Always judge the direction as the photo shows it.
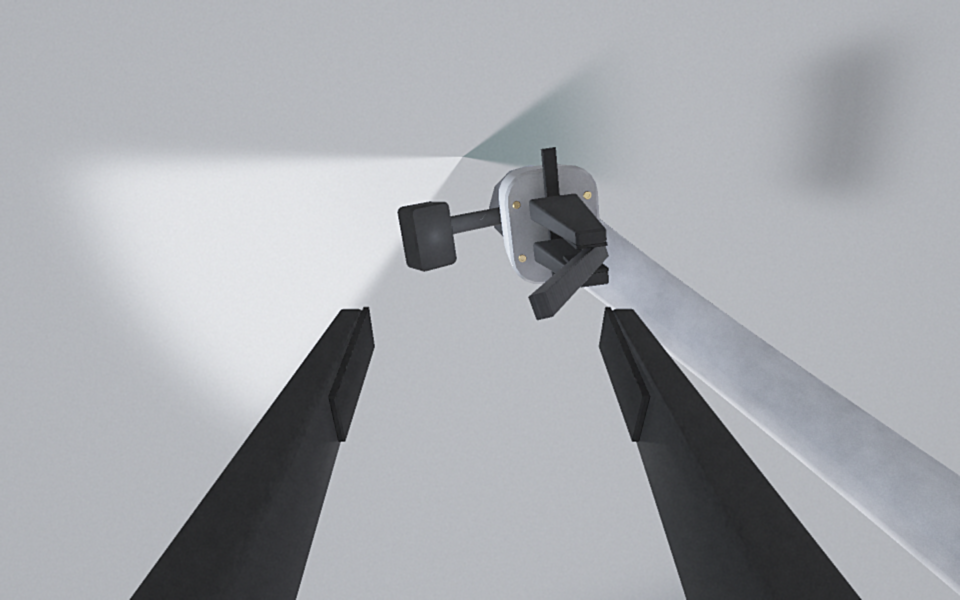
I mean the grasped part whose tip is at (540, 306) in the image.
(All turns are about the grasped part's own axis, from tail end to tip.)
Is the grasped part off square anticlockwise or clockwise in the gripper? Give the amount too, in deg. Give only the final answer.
anticlockwise, 15.0°
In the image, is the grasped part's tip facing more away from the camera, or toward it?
toward
